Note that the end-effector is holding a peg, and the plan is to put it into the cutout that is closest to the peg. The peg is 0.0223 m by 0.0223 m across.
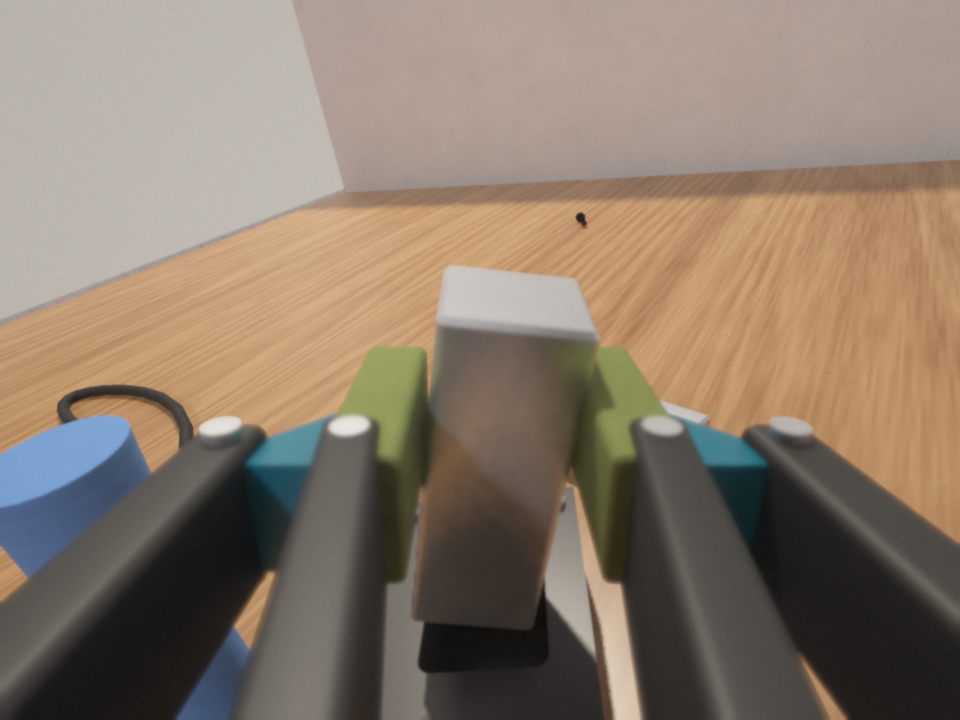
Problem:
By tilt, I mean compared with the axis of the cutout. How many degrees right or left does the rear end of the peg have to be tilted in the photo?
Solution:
16.1° left.
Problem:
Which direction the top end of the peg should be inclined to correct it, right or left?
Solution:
It should be inclined to the left.
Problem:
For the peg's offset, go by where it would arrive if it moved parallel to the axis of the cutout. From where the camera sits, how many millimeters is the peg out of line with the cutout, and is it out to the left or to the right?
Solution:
0.8 mm, to the left
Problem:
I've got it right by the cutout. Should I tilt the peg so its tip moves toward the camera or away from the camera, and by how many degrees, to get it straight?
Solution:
Tip toward the camera, 4.1°
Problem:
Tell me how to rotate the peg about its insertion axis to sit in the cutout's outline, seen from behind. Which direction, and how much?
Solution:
Clockwise, 2.9 degrees
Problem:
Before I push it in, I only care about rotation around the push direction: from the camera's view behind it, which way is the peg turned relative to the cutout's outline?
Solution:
Counterclockwise
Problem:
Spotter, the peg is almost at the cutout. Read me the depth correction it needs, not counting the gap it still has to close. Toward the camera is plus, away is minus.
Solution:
+0.9 mm
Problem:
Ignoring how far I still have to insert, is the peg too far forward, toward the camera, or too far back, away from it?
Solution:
It's too far back.
